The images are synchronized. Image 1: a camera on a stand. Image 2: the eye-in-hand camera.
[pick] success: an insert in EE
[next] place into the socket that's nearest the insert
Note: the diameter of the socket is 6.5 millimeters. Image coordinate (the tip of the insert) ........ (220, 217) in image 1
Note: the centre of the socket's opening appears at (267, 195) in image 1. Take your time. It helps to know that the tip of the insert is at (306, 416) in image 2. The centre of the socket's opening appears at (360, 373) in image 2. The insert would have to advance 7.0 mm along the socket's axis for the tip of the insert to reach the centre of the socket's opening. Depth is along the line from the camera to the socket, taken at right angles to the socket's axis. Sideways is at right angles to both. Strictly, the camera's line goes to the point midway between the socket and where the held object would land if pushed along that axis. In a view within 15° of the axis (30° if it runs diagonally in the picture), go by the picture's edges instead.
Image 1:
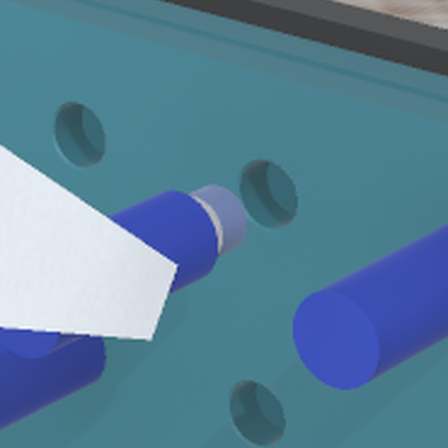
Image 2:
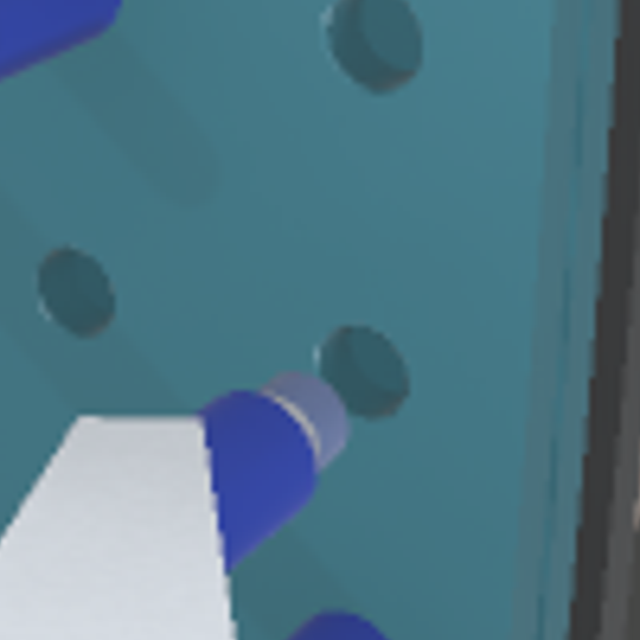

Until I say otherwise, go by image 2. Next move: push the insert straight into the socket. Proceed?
Yes. It's lined up and straight, so slide it straight in.
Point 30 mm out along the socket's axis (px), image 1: (54, 294)
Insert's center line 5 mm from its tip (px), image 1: (186, 233)
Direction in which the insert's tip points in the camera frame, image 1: [0.69, -0.28, 0.66]
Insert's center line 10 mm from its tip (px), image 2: (219, 484)
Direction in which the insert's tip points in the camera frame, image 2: [0.51, -0.26, 0.82]
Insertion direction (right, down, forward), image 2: [0.51, -0.26, 0.82]
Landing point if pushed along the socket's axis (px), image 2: (360, 373)
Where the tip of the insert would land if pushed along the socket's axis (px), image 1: (267, 195)
